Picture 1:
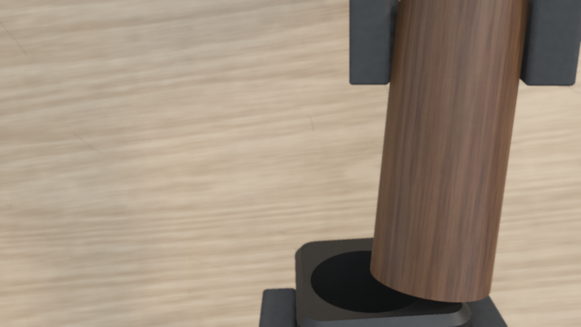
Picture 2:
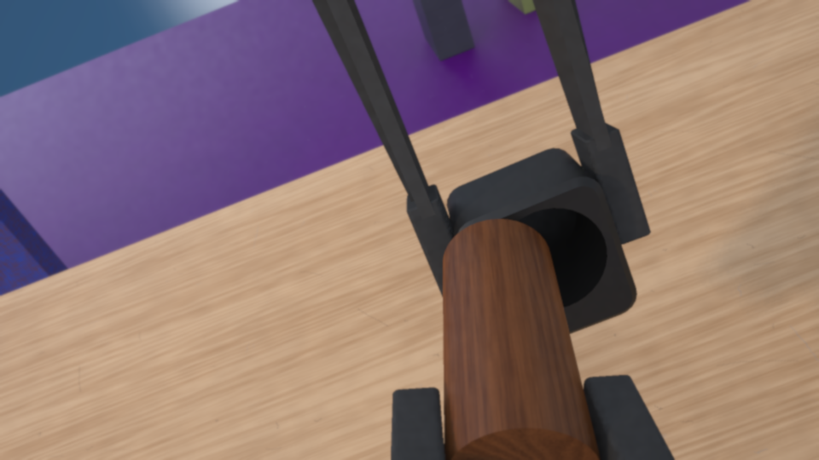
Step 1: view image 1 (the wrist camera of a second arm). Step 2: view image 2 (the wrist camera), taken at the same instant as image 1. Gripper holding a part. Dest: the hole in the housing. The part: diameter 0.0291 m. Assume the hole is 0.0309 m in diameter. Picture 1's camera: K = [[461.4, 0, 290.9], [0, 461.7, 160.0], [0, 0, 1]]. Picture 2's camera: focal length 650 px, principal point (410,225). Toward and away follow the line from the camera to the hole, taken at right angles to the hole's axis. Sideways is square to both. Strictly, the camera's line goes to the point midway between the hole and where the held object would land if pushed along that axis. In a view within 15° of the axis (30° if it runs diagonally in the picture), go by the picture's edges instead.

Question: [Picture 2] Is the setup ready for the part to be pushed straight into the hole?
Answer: No. Tilt the part's back end 9° right and 10° to the near side, pivoting on its tip. Move the part 13.9 mm right and 7.7 mm to the far side. Then slide it straight in.
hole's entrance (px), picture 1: (367,278)
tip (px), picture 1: (428,277)
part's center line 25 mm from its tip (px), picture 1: (440,179)
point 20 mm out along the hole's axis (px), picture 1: (366,209)
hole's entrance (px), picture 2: (551,260)
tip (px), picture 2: (496,263)
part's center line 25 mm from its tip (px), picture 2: (504,327)
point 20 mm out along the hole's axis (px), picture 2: (570,293)
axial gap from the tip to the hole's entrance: 3.4 mm
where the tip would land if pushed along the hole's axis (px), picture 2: (494,258)
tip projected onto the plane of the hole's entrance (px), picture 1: (428,289)

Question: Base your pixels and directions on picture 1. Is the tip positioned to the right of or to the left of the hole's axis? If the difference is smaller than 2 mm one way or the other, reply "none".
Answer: right

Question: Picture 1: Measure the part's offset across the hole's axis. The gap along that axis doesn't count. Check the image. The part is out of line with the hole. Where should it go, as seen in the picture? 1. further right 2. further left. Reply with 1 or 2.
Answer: 2
